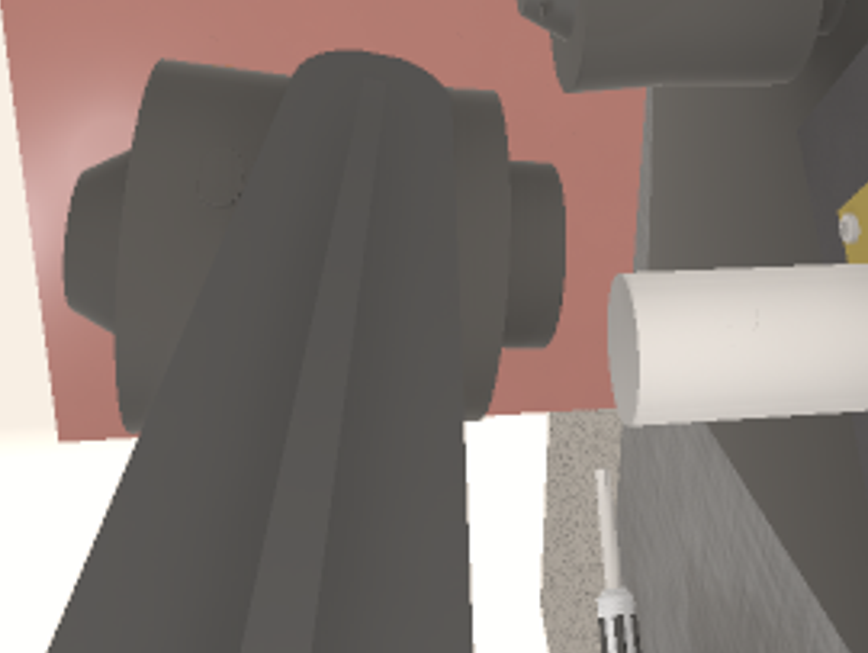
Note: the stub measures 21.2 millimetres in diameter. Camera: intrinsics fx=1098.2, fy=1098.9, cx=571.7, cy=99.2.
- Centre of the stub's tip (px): (622, 348)
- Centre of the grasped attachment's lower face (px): (546, 254)
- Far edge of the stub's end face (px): (607, 346)
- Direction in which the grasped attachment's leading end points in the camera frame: [0.97, 0.06, 0.22]
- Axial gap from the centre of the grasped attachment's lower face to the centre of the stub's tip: 0.0083 m
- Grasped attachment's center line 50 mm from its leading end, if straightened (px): (212, 266)
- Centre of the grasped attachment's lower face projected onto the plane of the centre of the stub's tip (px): (598, 252)
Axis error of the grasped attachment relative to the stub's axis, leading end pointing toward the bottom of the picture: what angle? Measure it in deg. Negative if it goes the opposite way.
4
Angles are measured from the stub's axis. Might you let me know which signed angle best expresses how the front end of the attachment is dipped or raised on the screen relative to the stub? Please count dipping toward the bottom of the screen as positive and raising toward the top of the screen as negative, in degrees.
+4°
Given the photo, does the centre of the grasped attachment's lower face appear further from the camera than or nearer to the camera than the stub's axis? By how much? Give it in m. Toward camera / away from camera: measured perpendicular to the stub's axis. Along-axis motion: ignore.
Further, 0.0141 m
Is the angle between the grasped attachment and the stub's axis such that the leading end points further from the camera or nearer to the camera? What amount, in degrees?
Further, 3°
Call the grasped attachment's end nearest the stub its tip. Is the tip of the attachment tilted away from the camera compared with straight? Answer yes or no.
yes
